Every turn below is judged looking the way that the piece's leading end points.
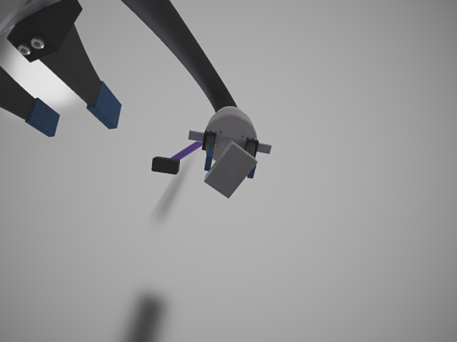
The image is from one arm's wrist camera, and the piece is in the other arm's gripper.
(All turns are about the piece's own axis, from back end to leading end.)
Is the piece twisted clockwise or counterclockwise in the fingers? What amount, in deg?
27° counterclockwise

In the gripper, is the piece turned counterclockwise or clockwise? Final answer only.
Counterclockwise
